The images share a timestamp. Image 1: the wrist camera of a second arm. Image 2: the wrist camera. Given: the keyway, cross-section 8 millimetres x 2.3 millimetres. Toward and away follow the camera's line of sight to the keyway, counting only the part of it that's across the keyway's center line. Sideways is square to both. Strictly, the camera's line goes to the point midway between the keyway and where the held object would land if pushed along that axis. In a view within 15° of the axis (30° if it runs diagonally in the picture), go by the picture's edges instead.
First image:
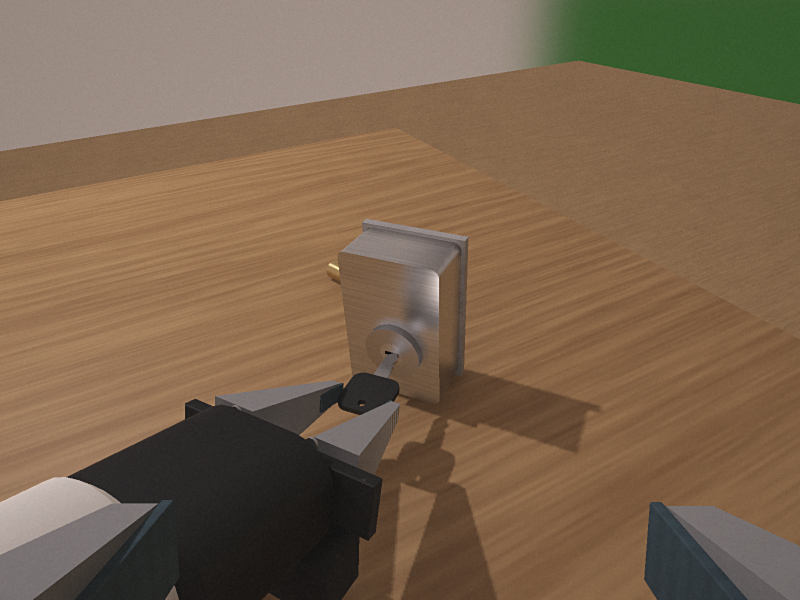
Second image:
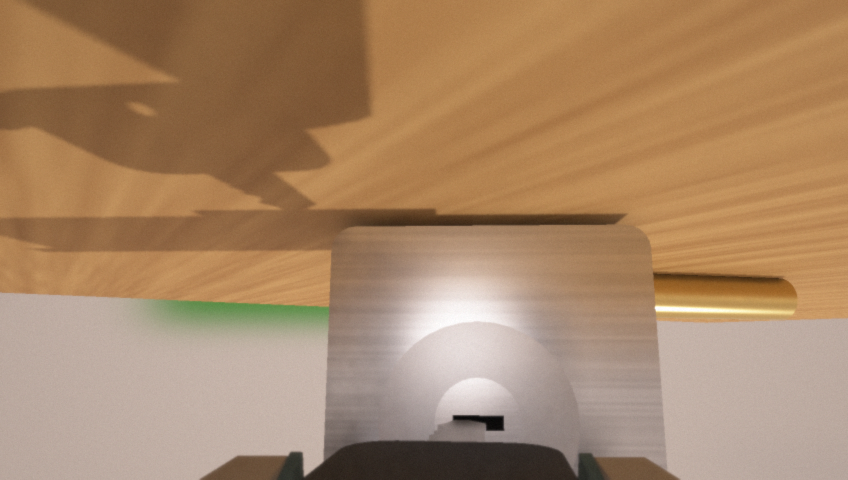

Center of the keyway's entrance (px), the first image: (391, 354)
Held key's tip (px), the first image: (395, 354)
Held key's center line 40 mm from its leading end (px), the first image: (361, 405)
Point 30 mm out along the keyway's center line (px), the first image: (363, 390)
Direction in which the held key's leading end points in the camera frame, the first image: [0.38, -0.51, 0.77]
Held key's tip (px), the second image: (461, 426)
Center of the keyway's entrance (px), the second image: (478, 422)
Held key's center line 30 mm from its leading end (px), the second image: (446, 475)
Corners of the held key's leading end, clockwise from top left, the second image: (454, 419), (468, 420), (468, 432), (454, 432)
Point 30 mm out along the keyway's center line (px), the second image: (486, 462)
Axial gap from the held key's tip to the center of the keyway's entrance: 0.2 mm
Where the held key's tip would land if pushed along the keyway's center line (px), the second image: (461, 426)
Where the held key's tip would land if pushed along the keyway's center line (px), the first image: (396, 354)
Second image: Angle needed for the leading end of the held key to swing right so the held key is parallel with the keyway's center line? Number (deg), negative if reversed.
-3.0
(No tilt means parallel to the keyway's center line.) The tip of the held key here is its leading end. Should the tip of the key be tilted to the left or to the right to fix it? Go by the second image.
The tip should be tilted to the left.
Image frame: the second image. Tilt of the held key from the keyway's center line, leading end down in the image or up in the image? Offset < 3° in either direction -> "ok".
ok
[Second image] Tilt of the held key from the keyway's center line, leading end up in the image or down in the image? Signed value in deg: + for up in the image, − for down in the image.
1.4
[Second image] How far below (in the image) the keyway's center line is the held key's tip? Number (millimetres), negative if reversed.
0.5
